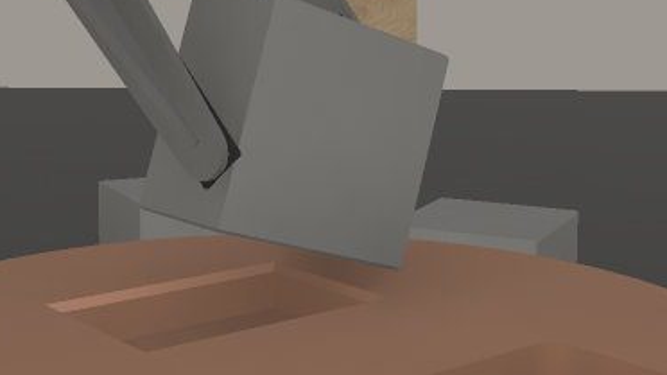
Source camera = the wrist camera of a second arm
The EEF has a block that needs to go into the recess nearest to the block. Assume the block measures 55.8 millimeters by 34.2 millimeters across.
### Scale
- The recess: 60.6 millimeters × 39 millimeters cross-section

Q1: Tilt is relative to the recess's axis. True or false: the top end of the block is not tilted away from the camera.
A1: False
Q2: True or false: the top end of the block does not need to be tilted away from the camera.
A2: True
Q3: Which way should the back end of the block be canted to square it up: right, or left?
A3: It should be canted left.
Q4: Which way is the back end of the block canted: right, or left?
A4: It's canted right.
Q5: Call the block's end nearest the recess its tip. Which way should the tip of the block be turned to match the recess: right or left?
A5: Right
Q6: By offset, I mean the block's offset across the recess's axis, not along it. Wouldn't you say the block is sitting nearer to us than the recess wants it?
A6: No
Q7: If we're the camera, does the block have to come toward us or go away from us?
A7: toward us
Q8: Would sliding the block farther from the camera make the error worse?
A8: Yes
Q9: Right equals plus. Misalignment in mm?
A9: 12.1 mm
